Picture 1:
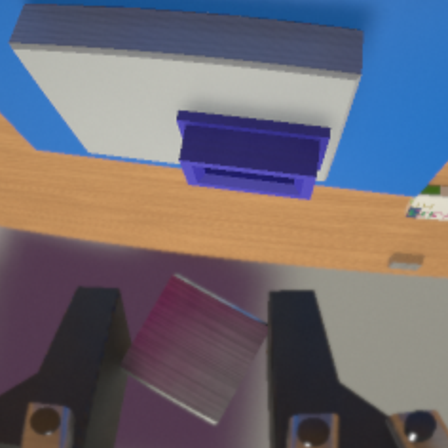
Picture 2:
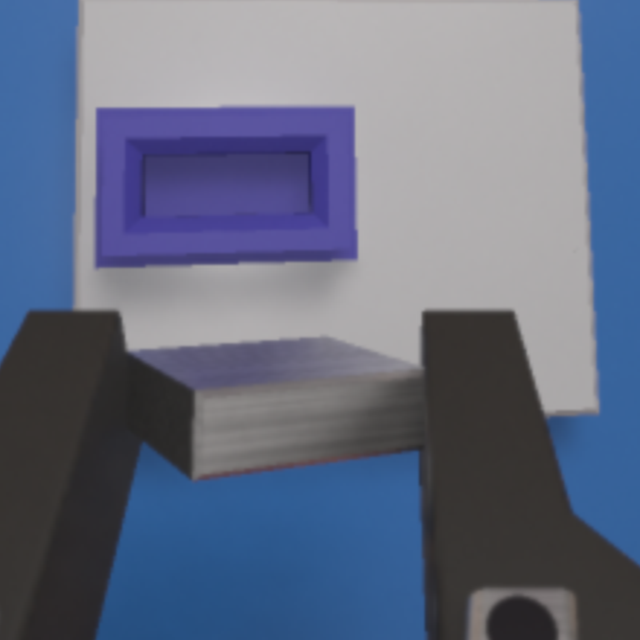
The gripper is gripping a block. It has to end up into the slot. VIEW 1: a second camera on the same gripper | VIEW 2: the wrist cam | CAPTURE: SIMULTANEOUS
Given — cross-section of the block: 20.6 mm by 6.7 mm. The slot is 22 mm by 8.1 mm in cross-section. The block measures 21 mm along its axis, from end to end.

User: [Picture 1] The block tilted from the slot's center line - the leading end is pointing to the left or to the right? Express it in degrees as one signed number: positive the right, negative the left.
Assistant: 21

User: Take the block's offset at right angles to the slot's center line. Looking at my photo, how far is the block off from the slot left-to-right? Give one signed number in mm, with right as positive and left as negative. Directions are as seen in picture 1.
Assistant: -1.5 mm

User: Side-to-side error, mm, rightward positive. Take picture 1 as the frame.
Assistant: -1.5 mm

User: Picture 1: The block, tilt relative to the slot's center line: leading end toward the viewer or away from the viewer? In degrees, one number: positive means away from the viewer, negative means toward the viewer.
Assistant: 0

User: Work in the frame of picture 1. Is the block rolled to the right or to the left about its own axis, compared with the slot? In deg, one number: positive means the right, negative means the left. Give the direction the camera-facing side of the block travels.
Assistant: 1

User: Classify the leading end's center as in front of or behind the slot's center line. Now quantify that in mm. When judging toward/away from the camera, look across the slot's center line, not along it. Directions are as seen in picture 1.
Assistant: 19.2 mm in front

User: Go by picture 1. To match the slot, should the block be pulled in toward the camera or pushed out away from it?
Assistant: Pushed out

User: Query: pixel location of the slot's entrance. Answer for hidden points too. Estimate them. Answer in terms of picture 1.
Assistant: [247, 181]

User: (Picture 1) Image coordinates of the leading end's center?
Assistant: [223, 301]

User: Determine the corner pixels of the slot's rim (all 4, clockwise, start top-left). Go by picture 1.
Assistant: [200, 169], [294, 181], [292, 192], [204, 181]

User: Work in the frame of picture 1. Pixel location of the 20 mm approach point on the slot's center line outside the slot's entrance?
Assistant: [236, 263]

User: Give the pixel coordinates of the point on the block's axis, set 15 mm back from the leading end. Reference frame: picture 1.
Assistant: [184, 369]

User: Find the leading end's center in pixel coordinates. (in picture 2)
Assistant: [228, 377]

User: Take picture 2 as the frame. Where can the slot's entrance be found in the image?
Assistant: [227, 183]

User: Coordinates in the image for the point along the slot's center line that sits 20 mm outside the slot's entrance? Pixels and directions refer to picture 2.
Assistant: [226, 180]

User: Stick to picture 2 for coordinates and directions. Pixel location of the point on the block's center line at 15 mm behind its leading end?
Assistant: [290, 408]

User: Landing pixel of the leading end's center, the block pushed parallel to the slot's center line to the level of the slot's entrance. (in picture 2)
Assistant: [229, 337]

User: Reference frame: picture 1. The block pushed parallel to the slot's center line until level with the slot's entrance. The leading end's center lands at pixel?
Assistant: [245, 150]

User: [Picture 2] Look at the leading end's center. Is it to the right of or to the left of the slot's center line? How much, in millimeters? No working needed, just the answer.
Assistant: 0.6 mm right
